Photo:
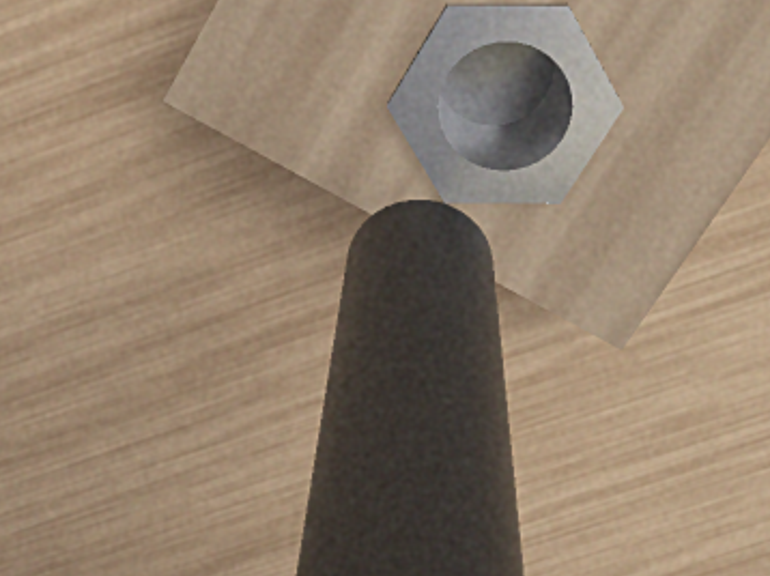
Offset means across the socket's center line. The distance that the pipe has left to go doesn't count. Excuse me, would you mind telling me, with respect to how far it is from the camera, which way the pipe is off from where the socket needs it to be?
Too far from the camera

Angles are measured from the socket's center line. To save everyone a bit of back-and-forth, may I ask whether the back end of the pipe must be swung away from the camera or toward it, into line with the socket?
Toward

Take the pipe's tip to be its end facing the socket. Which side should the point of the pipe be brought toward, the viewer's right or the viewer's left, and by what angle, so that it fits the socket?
The viewer's left, 2.0°

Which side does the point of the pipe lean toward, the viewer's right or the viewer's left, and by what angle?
The viewer's right, 2.0°

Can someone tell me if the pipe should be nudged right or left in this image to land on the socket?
It should be nudged right.

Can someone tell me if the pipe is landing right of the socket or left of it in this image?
It's landing left of it.

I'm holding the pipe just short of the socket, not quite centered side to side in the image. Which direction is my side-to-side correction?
Rightward.
